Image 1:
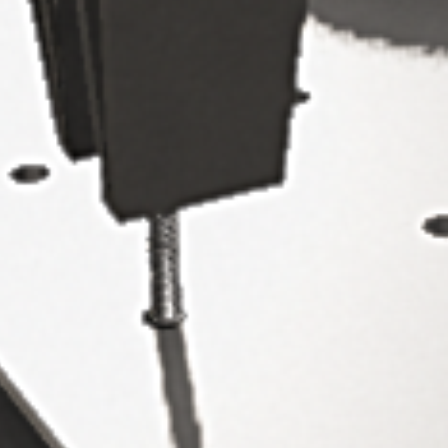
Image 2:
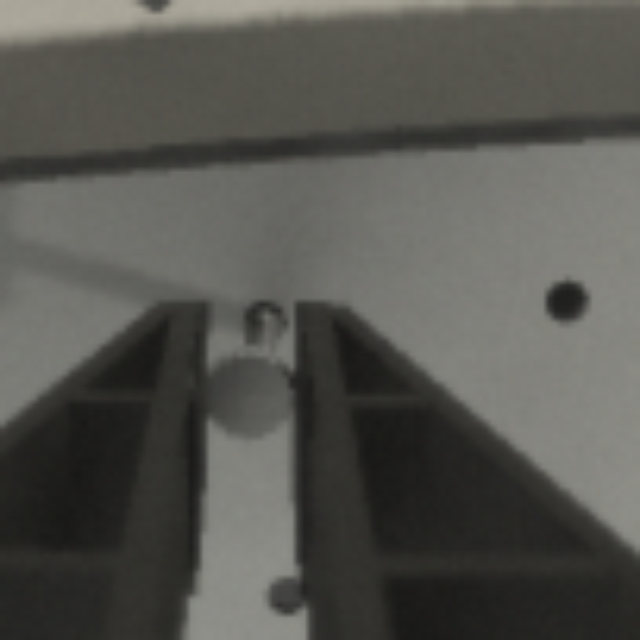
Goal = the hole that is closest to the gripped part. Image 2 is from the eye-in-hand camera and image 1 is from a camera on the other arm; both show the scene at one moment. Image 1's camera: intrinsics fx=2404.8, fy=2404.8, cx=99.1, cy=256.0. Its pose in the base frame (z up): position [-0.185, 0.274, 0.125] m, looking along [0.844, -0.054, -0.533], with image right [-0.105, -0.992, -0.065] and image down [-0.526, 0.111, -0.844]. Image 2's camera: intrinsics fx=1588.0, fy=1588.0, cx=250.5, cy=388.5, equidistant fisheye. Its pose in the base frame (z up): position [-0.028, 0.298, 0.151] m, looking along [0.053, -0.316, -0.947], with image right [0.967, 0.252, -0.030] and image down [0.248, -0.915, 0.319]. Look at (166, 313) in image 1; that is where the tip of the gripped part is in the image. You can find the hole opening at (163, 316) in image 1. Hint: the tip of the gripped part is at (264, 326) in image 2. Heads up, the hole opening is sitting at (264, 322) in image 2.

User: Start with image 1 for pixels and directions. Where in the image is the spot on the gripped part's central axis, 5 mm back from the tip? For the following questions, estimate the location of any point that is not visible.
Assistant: (164, 264)
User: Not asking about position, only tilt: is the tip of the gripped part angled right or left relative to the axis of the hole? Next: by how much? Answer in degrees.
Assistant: 1° left
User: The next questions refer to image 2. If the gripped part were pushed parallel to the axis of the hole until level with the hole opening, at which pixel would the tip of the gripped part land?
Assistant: (264, 325)
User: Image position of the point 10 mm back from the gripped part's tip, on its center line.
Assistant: (256, 359)
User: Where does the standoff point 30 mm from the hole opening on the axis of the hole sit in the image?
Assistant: (255, 439)
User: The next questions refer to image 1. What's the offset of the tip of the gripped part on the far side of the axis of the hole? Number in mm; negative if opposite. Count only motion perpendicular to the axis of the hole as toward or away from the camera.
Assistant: 0
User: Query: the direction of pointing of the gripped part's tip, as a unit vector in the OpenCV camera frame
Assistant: [0.05, 0.82, 0.57]
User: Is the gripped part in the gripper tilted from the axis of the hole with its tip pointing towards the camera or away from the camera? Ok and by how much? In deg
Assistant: 2° away
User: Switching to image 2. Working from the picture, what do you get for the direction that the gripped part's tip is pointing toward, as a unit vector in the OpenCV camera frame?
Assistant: [0.07, -0.32, 0.95]
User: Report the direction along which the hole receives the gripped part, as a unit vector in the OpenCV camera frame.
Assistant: [0.03, -0.32, 0.95]
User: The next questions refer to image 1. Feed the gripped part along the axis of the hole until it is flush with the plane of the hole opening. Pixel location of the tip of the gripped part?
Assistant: (166, 315)
